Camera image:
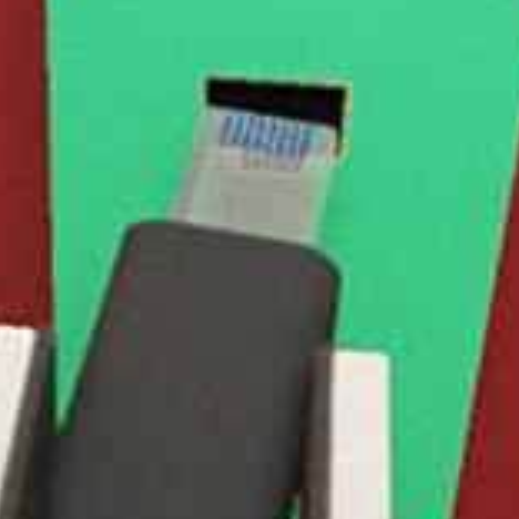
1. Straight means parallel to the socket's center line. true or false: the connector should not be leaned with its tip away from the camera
false
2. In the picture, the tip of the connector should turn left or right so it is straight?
left
